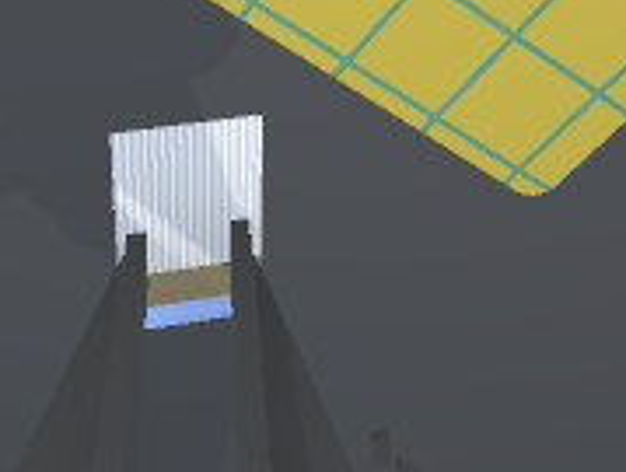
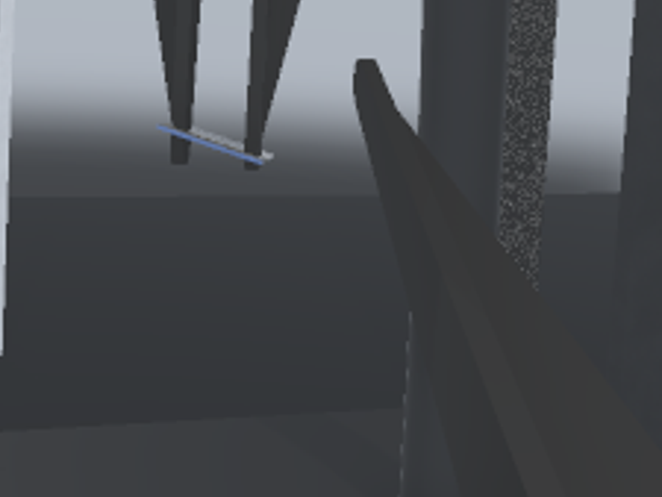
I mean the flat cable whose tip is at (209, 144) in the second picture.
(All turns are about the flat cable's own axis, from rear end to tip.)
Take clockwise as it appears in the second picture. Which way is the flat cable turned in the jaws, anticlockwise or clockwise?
Clockwise
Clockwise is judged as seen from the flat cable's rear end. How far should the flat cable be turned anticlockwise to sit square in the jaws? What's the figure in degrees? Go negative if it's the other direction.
-15
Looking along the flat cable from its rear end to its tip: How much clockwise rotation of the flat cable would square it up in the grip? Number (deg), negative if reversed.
15
